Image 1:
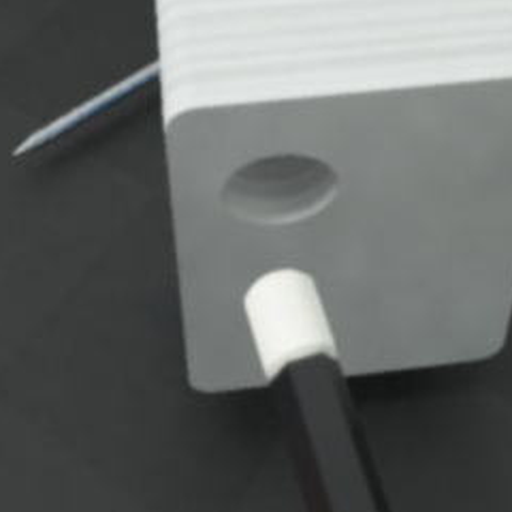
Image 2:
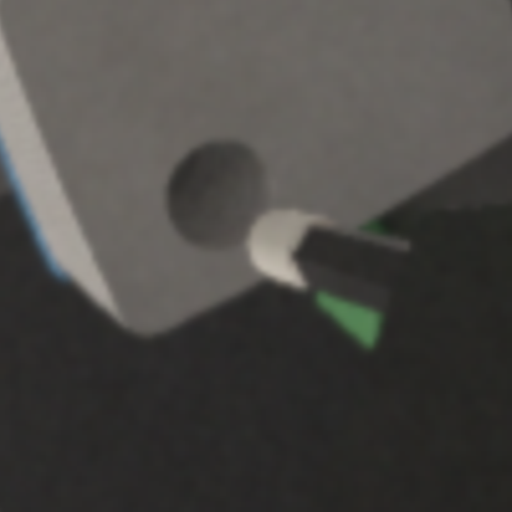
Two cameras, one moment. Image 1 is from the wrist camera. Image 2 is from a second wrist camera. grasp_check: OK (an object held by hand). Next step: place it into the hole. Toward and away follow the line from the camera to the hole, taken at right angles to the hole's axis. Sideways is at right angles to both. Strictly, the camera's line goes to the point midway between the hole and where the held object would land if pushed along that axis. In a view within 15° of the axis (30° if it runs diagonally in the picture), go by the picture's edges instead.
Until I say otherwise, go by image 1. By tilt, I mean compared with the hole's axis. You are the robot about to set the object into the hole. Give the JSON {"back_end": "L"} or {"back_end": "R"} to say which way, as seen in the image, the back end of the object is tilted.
{"back_end": "R"}
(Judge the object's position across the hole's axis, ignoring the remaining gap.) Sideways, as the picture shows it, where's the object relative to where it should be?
Too far left
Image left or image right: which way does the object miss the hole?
Image left
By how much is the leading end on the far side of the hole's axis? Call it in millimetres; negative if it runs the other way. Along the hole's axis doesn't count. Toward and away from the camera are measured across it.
-0.6
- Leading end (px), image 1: (276, 286)
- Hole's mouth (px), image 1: (279, 190)
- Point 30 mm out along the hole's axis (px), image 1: (310, 414)
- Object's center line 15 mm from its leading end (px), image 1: (313, 400)
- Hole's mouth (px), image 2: (221, 195)
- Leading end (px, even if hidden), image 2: (278, 241)
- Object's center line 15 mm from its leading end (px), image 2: (341, 262)
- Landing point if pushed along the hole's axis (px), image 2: (223, 209)
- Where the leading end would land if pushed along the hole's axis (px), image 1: (264, 189)
